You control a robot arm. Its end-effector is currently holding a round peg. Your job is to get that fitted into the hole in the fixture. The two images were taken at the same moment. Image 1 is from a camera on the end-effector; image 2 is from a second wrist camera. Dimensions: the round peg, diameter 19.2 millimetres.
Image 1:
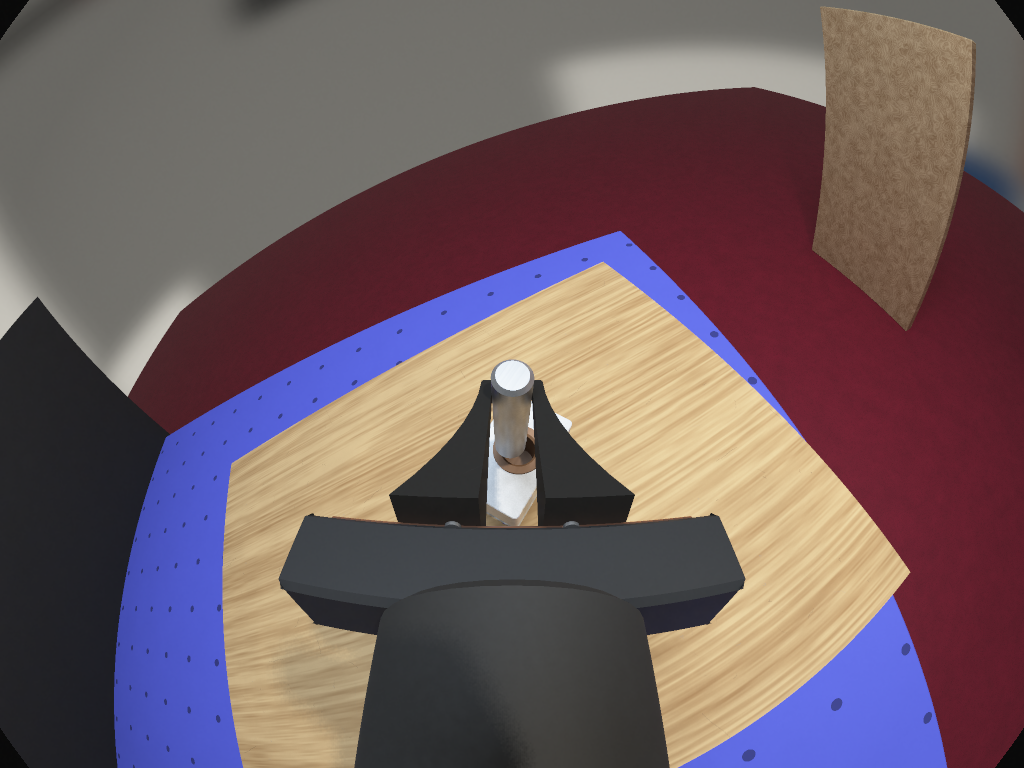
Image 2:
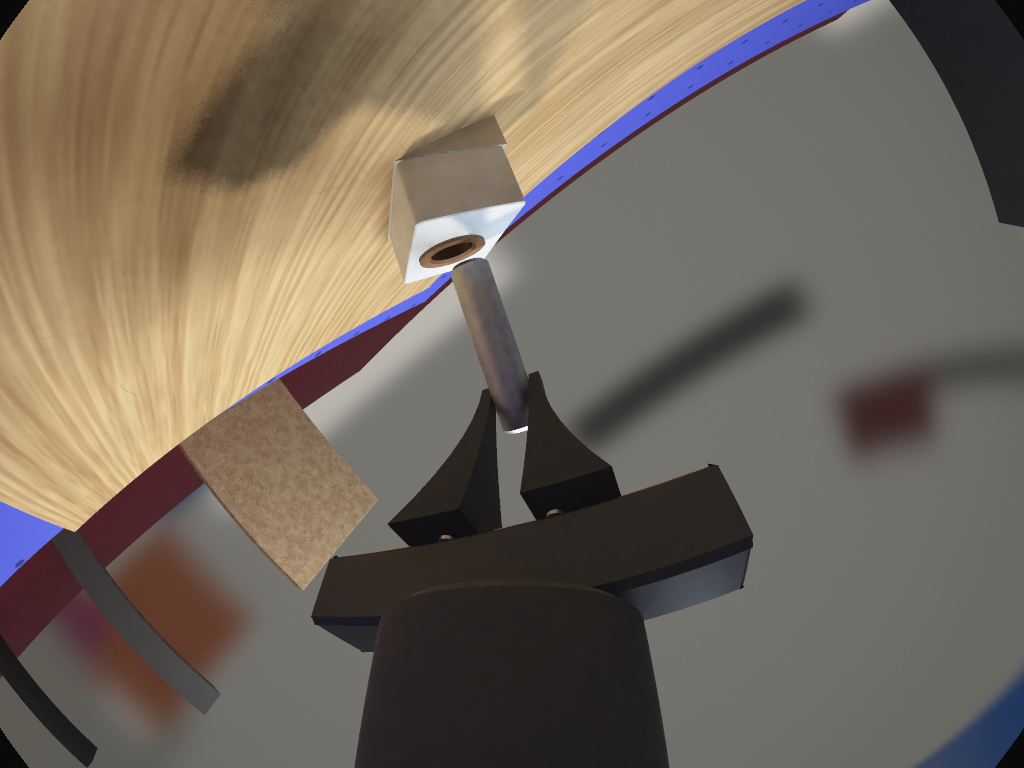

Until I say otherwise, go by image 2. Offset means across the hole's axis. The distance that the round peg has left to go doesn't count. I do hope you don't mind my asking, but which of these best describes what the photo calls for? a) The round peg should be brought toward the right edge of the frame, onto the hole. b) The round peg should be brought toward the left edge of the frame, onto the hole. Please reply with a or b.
b
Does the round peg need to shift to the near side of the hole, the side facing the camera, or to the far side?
far
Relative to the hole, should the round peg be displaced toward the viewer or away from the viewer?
Away from the viewer
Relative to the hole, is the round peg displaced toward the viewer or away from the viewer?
Toward the viewer
